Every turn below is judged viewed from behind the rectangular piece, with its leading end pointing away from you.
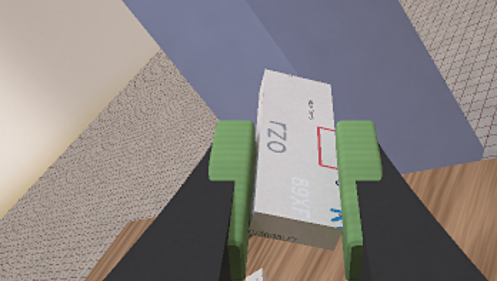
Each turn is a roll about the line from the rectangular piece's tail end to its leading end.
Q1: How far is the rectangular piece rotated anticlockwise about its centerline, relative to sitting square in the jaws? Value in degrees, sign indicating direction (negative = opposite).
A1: -15
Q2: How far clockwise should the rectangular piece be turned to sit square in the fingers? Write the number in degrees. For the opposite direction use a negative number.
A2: -15
